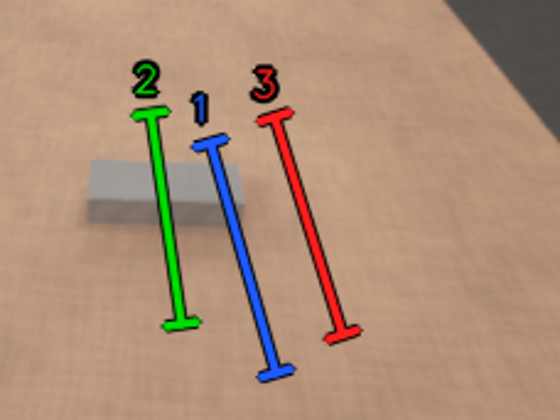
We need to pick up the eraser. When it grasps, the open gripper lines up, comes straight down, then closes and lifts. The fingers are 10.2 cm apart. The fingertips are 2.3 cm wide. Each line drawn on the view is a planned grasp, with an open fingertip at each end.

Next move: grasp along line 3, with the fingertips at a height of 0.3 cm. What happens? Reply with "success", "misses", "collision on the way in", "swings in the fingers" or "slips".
misses
